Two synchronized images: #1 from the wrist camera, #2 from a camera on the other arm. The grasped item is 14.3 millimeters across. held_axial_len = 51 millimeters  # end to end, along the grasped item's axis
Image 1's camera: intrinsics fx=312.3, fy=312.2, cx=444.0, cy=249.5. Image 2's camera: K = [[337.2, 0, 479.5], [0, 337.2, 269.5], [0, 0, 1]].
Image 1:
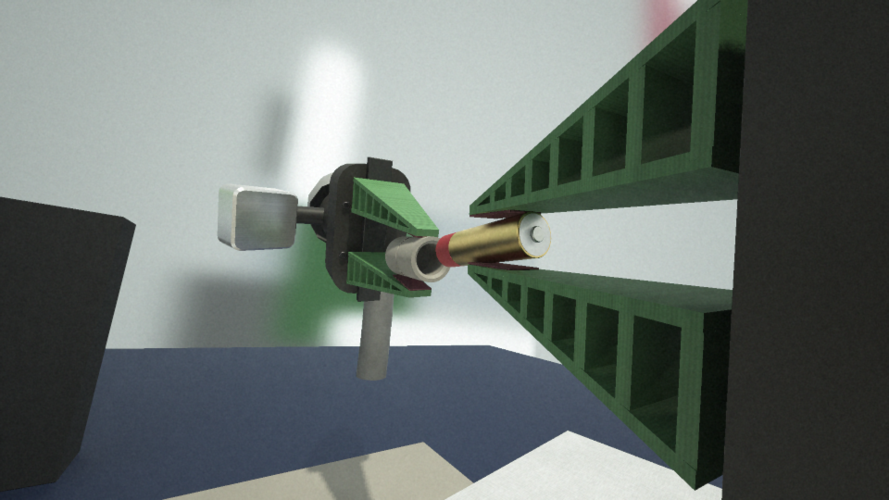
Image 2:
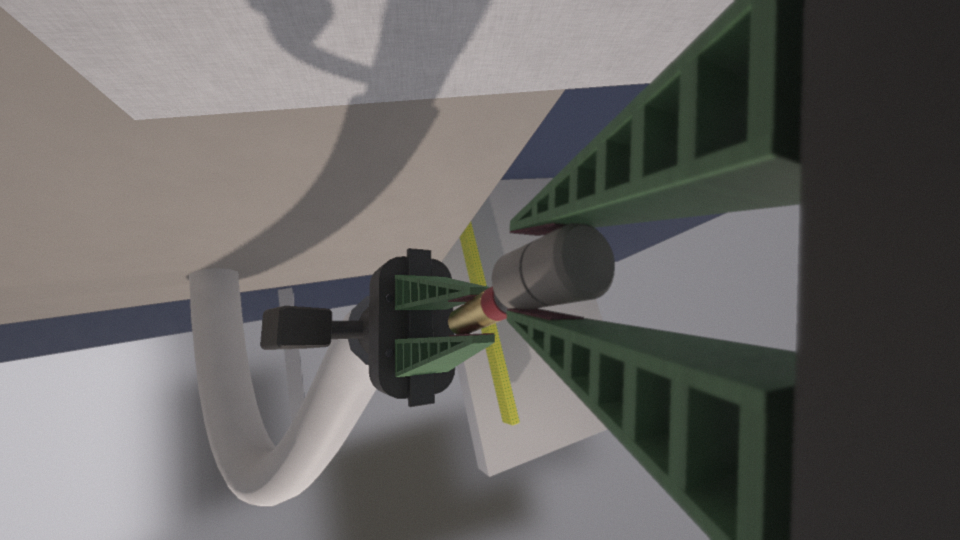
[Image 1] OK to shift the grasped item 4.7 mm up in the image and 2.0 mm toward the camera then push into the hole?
Not yet. That move goes the wrong way. Swing the grasped item's rear end 8° down in the image, pivoting on its tip. Shift the grasped item 4.7 mm down in the image and 2.0 mm toward the camera. Then push it straight in.
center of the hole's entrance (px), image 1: [432, 259]
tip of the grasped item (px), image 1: [449, 251]
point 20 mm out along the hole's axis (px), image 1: [455, 262]
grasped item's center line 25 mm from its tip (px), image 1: [484, 244]
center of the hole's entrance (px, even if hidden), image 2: [518, 280]
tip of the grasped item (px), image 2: [508, 297]
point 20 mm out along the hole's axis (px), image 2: [492, 288]
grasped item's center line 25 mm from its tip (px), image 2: [481, 311]
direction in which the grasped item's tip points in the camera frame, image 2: [0.42, -0.32, -0.85]
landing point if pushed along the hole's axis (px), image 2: [524, 293]
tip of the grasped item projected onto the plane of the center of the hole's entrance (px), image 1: [437, 250]
